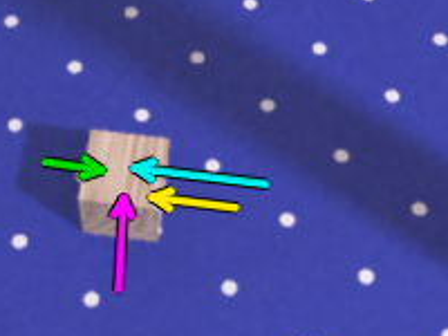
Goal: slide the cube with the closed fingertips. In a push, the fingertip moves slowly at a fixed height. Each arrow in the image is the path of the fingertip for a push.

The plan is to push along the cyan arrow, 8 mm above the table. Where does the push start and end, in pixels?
From [265, 184] to [134, 168]

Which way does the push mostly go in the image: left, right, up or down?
left

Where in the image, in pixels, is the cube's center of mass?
[125, 186]

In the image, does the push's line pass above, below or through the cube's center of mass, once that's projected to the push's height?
Above it

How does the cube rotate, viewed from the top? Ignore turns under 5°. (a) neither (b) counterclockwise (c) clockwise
b
